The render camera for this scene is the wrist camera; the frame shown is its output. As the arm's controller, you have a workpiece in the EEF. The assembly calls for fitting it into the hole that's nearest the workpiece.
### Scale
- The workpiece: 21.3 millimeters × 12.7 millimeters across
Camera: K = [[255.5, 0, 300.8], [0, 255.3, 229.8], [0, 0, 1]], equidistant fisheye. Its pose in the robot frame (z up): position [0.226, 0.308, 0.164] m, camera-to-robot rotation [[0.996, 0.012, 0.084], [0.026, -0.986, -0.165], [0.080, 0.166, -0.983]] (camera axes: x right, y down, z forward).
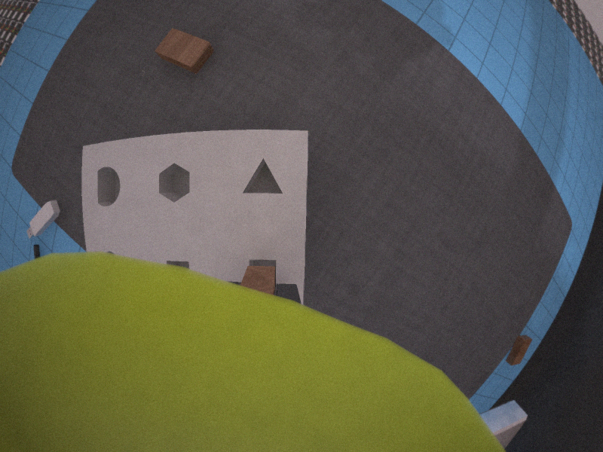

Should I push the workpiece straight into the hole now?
Yes. It's lined up and straight, so slide it straight in.
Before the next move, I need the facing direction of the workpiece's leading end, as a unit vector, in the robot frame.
[0.00, 0.00, -1.00]
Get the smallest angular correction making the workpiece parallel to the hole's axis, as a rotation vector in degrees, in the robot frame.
[0, 0, 0]
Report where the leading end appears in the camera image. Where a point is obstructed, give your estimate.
(261, 286)
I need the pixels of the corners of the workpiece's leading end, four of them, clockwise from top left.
(250, 267), (273, 267), (273, 304), (251, 304)
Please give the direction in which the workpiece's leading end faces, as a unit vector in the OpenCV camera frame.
[-0.08, -0.17, 0.98]
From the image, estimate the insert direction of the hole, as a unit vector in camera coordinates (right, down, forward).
[-0.08, -0.17, 0.98]
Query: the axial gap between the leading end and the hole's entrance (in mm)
7.2 mm
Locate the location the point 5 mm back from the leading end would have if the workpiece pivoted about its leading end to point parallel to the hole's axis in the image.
(261, 290)
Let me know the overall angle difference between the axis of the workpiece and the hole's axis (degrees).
0°
